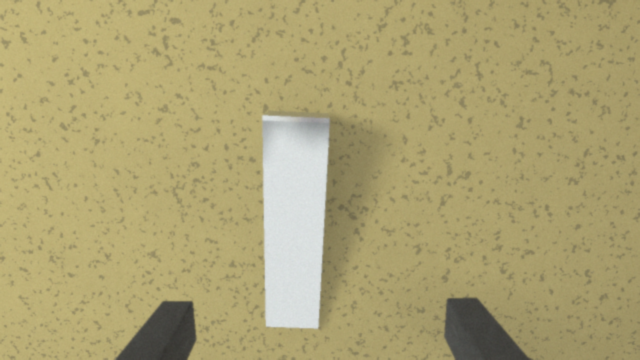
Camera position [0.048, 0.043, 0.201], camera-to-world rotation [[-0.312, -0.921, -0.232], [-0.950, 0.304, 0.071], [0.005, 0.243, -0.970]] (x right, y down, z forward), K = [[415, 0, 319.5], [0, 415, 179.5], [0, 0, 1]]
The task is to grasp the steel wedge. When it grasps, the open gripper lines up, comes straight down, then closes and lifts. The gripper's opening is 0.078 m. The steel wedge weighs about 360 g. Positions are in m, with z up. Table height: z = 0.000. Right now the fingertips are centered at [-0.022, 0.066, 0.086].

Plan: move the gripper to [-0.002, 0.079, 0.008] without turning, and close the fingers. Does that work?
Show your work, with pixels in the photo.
Open fingertips: [198, 200] and [359, 198]
Their height above the table: 0.008 m
Way in: clear.
The fingers overlap it by 0.012 m from their tips.
Width at the pads: 0.028 m
Once gripped, the pads press on it head-on.
Weight: about 360 g
Center of mass: [295, 201], 0.001 m horizontally from the middle of where it's gripped
The pads can hold that.
Answer: Yes.

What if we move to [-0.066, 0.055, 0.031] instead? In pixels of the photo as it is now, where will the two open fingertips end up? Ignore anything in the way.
[286, 327] and [455, 325]

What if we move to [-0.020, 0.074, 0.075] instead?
[179, 303] and [411, 300]

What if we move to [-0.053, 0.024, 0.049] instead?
[345, 305] and [537, 303]

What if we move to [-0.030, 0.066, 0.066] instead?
[218, 308] and [434, 305]

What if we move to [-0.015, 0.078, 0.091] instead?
[140, 322] and [403, 319]
